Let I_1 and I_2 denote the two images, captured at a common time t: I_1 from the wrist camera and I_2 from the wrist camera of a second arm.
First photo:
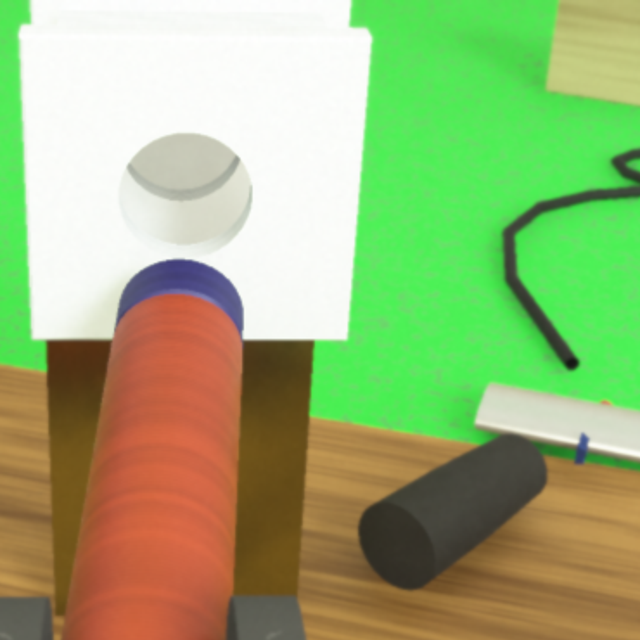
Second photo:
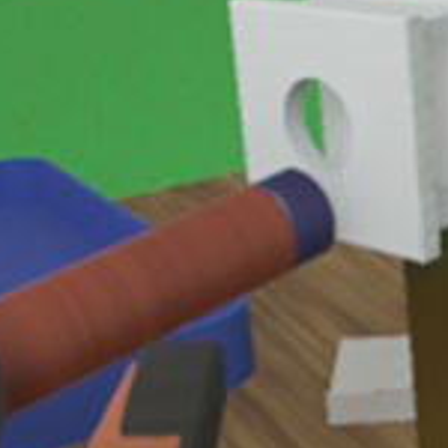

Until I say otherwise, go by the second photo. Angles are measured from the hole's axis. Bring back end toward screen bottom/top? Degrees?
Toward screen top, 3.4°

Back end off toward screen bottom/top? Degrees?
Toward screen bottom, 3.4°

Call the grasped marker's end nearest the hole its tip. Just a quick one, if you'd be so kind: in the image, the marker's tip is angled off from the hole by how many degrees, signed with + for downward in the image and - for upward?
-3.4°

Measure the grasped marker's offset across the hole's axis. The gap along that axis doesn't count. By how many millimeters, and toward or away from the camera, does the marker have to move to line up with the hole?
5 mm toward the camera.

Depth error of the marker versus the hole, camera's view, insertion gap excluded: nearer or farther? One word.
farther

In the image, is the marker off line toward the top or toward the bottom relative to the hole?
Toward the bottom

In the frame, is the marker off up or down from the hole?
down

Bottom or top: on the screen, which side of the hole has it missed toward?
bottom

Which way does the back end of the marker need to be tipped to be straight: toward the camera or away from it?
The back end needs to be tipped toward the camera.
